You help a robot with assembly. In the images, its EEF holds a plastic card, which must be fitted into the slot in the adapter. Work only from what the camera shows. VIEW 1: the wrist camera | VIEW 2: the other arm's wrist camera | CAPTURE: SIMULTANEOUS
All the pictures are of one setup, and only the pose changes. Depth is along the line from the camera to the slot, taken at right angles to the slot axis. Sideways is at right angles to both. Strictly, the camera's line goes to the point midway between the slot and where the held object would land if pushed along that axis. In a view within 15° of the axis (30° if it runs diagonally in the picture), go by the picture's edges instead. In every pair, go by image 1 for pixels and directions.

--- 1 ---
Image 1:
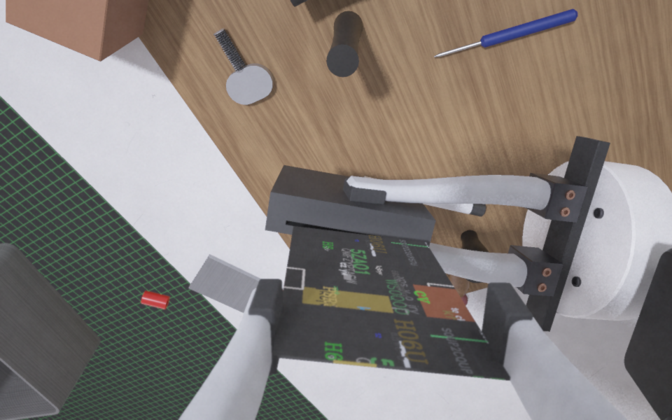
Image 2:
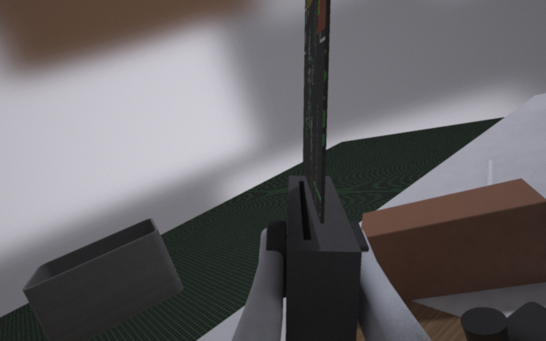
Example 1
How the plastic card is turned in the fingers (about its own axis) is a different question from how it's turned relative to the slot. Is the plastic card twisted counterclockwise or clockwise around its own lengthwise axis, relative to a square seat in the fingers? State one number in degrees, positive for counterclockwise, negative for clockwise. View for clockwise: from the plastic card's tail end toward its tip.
-7
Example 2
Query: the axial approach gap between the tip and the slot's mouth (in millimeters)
5.6 mm

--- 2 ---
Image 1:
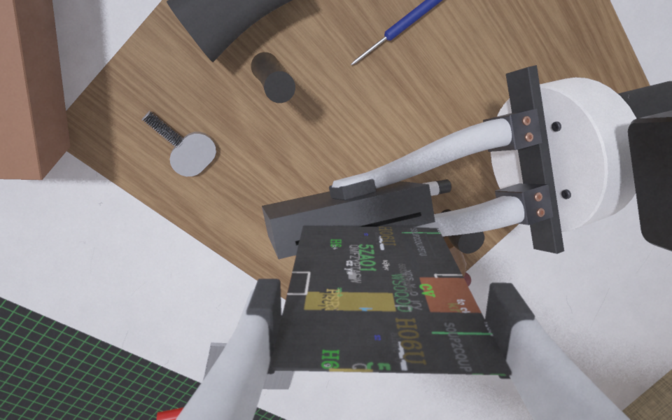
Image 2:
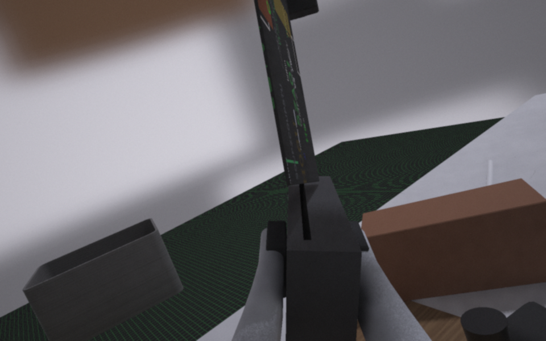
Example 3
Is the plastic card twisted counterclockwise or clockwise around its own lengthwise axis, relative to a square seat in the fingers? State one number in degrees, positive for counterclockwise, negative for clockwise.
0
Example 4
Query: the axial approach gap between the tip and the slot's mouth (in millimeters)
7.3 mm

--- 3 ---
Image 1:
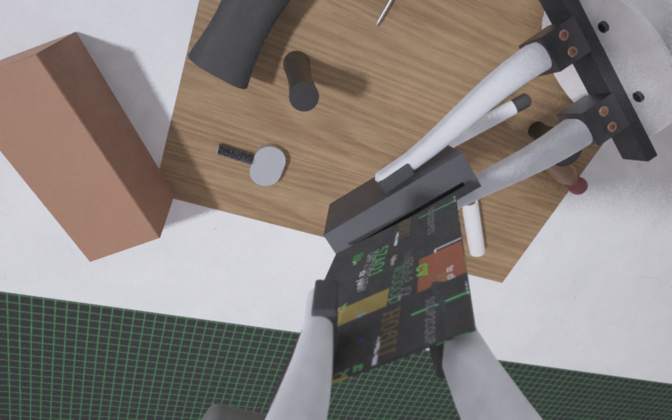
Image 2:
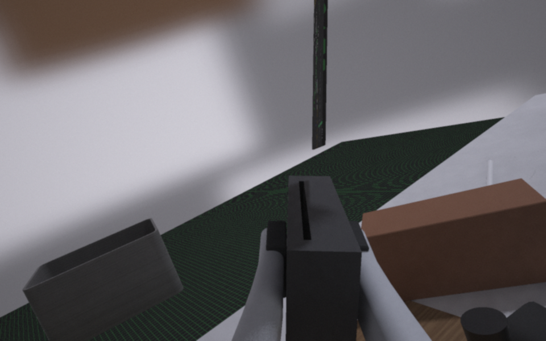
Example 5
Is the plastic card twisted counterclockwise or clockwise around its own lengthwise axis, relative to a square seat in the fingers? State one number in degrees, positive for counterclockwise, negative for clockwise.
32
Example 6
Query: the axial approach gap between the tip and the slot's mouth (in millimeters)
16.4 mm
